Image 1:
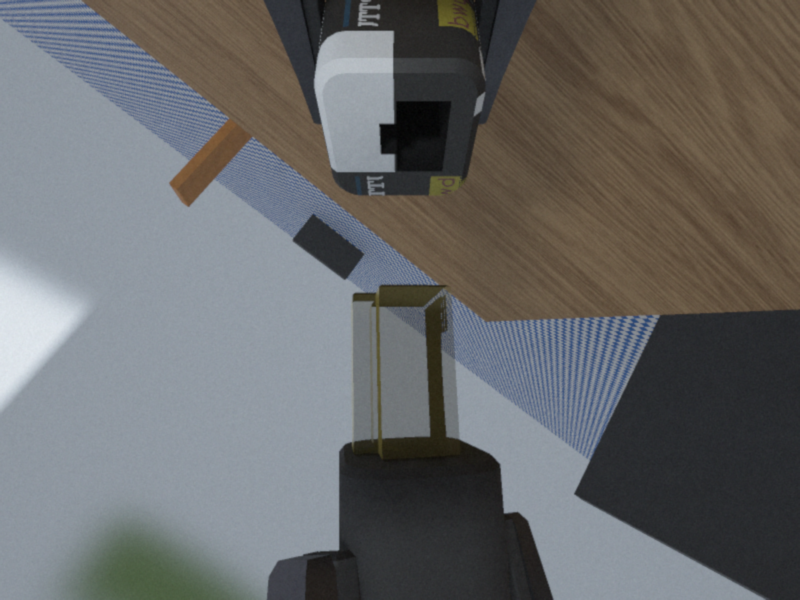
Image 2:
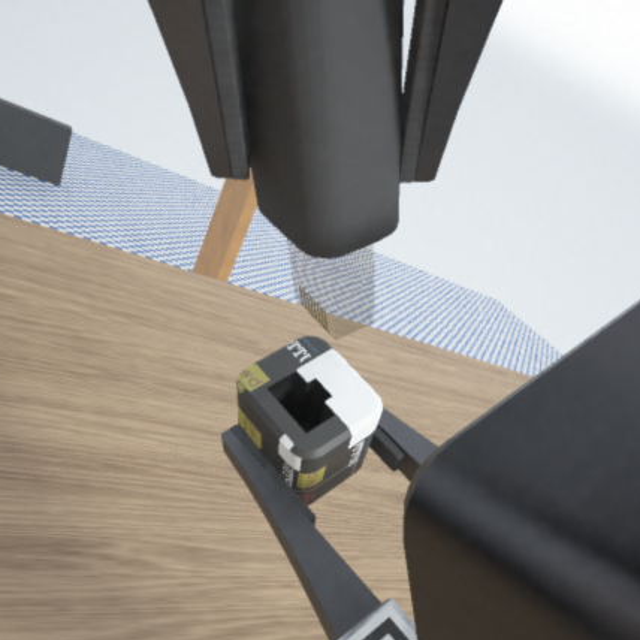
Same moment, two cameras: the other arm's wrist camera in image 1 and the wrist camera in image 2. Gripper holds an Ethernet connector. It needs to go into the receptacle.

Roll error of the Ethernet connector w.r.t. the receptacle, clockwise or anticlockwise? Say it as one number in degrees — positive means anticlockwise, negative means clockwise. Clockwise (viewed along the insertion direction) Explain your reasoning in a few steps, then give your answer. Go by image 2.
Across its tip, its midline runs from x=308, y=322 to x=359, y=300
Matched to the receptacle, that would run from x=310, y=325 to x=356, y=298
So it's rolled about 8° clockwise
=> -8
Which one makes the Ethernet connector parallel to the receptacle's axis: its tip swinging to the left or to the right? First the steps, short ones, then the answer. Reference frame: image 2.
Tip at x=334, y=311
30 mm back along its center line: x=316, y=88
If it were straight, that would be at x=368, y=115
The difference has a component of 56.6 px to the left
At about 9.52 px/mm, that's 56.6 / 9.52 = 5.9 mm
Its back end leans asin(5.9 / 30) = 11° that way, so its tip points to the right
=> left
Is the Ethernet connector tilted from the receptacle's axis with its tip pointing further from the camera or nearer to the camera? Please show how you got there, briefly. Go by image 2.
If it were straight, the Ethernet connector would be seen about 42° from end-on
It's seen about 51° from end-on
Its back end leans 51 - 42 = 9° further from the camera, so its tip points nearer to the camera
=> nearer
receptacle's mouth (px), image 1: x=421, y=139
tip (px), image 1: x=405, y=297
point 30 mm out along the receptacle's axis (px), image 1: x=428, y=351
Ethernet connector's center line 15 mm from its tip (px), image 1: x=410, y=449
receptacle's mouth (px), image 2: x=300, y=401
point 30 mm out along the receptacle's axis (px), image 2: x=316, y=284
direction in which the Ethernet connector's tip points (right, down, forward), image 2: [0.06, 0.62, 0.78]
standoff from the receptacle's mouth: 24.8 mm
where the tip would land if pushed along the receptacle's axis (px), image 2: x=317, y=402
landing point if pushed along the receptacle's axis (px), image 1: x=404, y=127
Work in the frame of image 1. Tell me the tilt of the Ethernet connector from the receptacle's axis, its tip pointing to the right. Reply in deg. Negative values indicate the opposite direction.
-1
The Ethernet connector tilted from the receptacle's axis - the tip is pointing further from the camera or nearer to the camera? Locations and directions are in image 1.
nearer
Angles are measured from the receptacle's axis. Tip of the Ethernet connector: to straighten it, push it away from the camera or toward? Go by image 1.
Away
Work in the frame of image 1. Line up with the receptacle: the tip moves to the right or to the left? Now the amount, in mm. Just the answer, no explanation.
2.3 mm right
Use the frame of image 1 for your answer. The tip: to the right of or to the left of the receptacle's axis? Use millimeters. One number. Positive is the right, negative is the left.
-2.3
